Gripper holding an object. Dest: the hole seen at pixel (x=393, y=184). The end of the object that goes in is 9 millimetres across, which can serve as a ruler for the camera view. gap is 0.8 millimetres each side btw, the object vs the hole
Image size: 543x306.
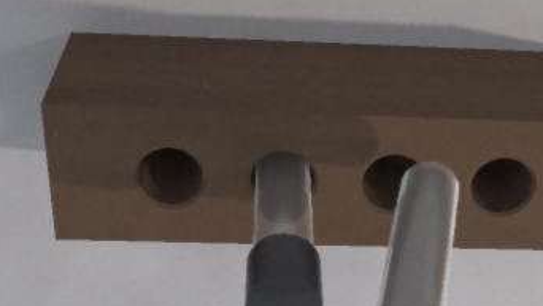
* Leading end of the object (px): (430, 184)
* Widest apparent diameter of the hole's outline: 63 px
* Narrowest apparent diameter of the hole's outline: 55 px
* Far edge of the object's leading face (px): (434, 206)
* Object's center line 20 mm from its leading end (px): (419, 253)
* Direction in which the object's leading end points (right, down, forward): [0.12, -0.56, 0.82]
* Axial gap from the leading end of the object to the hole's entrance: 11 mm
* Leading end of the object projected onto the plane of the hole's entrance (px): (422, 152)

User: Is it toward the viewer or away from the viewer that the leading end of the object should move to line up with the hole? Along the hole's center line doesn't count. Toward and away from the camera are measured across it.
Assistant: Away

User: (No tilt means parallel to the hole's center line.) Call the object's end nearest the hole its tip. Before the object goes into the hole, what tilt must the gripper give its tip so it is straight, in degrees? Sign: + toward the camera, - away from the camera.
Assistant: +2°

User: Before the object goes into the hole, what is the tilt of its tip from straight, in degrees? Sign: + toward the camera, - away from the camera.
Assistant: -2°

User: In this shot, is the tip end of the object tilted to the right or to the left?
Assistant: It's tilted to the right.

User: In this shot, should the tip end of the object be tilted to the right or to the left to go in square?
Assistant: It should be tilted to the left.

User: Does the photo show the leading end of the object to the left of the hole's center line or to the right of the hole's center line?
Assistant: Right
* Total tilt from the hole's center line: 11°
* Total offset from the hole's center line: 7 mm
